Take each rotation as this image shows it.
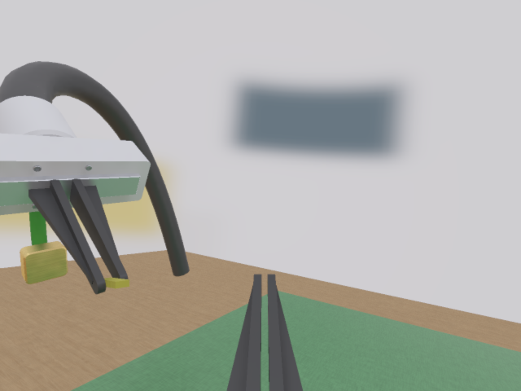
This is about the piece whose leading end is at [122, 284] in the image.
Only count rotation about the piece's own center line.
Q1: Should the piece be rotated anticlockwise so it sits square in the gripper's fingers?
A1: yes
